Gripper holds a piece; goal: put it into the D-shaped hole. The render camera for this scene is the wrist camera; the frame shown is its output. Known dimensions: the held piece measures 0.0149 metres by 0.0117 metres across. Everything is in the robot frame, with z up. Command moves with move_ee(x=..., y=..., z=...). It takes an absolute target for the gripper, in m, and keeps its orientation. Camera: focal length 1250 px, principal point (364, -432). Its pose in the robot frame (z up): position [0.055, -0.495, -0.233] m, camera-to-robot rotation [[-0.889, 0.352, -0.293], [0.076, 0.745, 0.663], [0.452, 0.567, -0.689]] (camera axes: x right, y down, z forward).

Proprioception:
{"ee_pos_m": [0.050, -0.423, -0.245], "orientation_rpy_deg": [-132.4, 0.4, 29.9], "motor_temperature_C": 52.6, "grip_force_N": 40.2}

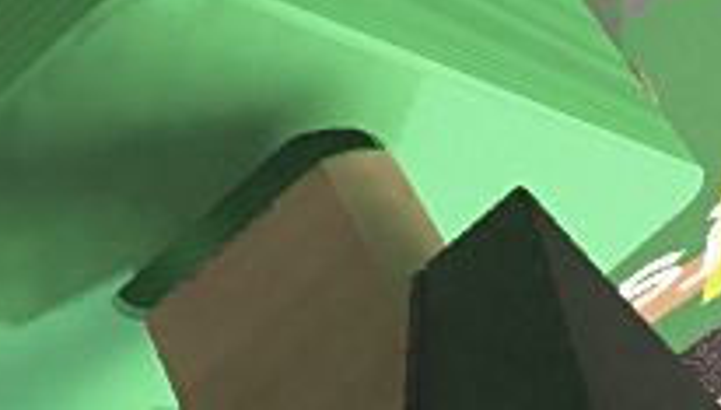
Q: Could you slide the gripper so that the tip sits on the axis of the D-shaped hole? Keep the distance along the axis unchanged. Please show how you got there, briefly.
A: Now at [0.050, -0.423, -0.245]
Move by [0.001, 0.000, 0.000]
x: 0.050 + 0.001 = 0.051
y: -0.423 + 0.000 = -0.423
z: -0.245 + 0.000 = -0.245
=> move_ee(x=0.051, y=-0.423, z=-0.245)

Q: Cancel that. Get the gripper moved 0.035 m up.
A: move_ee(x=0.050, y=-0.423, z=-0.210)
